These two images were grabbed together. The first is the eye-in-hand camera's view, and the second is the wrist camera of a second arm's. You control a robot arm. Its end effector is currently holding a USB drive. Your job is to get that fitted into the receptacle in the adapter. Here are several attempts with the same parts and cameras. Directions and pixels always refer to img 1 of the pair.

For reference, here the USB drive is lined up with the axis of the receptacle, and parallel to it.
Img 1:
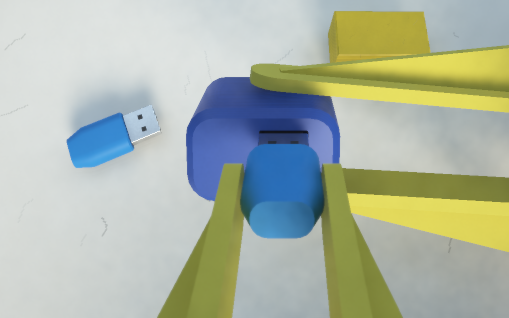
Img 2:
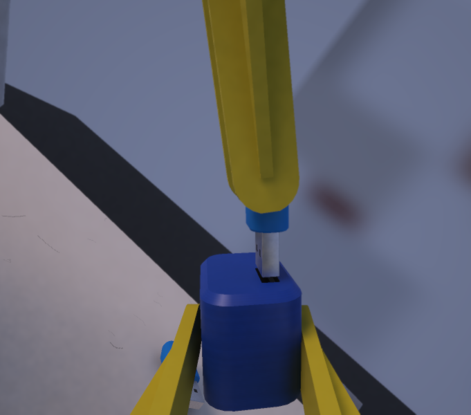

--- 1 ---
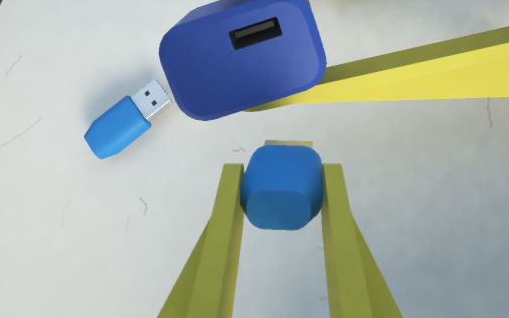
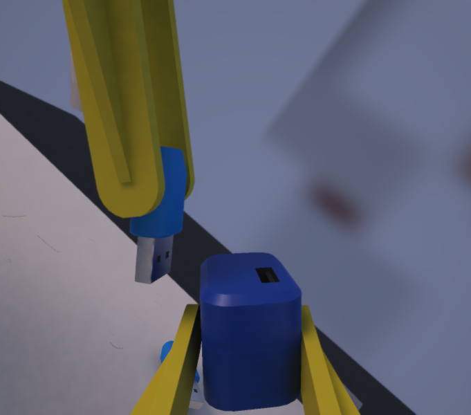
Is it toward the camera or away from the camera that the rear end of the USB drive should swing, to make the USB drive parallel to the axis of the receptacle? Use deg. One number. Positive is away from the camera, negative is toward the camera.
6

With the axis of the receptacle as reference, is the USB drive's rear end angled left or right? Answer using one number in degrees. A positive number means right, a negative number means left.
-4

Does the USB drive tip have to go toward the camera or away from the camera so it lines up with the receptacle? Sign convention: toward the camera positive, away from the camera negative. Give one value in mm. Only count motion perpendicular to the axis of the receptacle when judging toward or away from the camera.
28.3

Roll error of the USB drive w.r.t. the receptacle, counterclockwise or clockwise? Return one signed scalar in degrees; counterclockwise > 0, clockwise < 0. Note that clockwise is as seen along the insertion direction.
-19

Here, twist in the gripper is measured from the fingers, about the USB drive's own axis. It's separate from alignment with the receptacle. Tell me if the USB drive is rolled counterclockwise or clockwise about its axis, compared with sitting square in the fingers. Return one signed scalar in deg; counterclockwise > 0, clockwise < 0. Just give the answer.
0

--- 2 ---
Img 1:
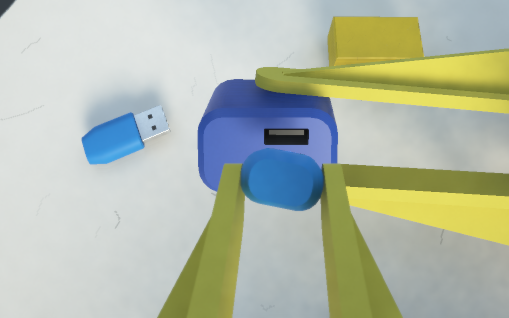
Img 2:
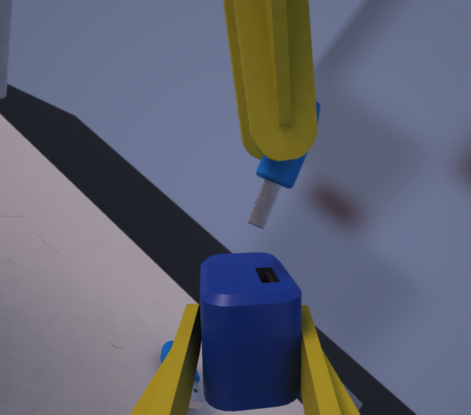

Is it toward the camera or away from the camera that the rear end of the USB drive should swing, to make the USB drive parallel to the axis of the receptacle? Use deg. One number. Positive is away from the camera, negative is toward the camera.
24

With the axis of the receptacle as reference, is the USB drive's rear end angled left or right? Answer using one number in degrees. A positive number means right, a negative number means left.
-1

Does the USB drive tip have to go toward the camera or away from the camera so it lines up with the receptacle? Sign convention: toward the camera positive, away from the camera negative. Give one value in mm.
2.9

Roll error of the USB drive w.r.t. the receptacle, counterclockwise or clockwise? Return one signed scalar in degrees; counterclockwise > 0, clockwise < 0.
-10

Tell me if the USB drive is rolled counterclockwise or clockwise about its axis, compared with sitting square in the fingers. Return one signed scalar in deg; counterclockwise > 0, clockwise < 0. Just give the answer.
-10

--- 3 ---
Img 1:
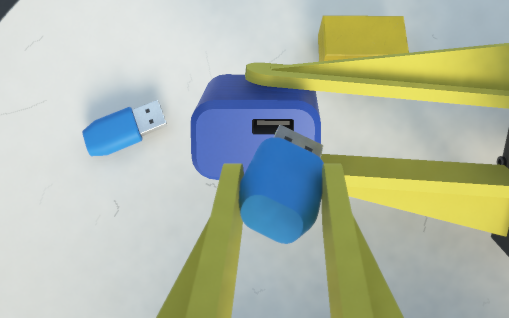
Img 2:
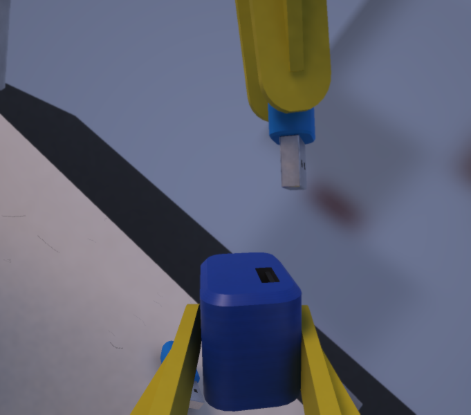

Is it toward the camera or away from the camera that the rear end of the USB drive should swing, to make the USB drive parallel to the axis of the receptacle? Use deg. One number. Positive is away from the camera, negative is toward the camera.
0

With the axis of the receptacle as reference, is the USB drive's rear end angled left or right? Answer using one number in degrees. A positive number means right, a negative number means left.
-9

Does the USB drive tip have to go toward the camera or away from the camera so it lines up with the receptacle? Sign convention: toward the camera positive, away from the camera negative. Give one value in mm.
-6.0

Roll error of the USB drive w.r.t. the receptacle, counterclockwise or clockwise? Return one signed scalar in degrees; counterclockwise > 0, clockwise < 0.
-23

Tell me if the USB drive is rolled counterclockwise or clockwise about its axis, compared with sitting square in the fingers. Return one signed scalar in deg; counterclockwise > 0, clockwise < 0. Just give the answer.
-23
